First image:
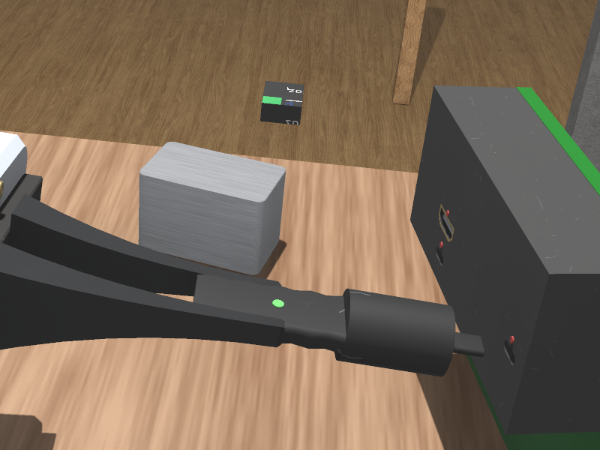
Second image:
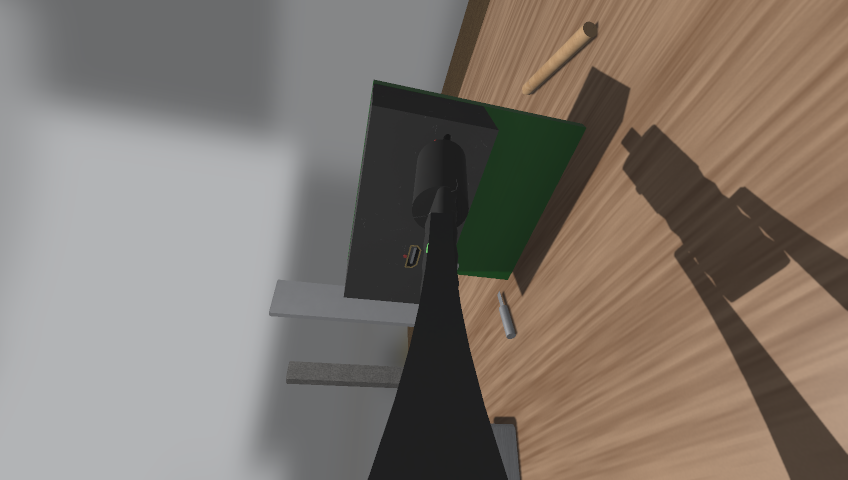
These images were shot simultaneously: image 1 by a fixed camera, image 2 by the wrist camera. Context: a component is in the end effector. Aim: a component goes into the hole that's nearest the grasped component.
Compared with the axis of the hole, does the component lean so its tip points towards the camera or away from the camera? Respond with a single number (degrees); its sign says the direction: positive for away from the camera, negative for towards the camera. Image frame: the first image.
-2.2

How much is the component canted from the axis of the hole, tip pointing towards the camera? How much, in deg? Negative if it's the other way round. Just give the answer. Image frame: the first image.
2.2

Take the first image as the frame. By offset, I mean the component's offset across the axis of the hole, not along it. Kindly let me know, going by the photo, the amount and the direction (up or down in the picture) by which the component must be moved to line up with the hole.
Down, 1.7 mm

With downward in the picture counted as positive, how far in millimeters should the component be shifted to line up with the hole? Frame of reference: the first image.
+1.7 mm

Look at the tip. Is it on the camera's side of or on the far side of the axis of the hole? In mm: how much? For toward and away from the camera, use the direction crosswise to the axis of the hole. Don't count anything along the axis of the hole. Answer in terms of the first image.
camera's side, 3.2 mm

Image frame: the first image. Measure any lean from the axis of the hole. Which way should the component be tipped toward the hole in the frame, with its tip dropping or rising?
rising

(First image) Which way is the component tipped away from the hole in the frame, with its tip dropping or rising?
dropping

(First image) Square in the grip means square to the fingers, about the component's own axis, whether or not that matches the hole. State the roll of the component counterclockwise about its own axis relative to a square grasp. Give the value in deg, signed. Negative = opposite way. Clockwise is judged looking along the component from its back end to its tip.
-12.6
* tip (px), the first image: (481, 346)
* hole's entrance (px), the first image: (509, 352)
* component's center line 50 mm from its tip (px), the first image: (297, 317)
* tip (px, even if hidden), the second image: (441, 148)
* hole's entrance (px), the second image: (445, 143)
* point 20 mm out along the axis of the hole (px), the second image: (452, 165)
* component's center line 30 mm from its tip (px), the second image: (440, 195)
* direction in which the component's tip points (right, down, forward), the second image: [0.05, -0.70, 0.72]
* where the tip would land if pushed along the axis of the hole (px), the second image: (439, 139)
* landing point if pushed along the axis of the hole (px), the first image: (513, 346)

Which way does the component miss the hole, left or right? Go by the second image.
left

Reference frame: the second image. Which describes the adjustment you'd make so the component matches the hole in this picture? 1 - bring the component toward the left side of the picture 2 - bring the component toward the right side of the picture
2
